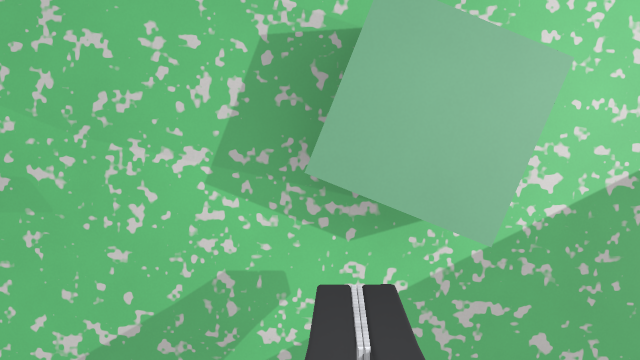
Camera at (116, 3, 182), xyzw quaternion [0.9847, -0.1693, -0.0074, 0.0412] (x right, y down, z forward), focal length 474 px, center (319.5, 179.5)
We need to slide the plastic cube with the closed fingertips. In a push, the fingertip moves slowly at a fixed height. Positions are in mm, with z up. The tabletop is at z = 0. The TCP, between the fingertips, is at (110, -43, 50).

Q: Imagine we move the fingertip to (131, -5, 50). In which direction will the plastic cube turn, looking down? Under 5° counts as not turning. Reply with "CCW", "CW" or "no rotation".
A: CW

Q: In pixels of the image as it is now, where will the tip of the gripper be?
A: (382, 148)

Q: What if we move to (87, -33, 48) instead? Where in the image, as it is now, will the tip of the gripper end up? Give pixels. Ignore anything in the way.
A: (268, 290)

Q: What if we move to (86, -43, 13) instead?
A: (284, 287)
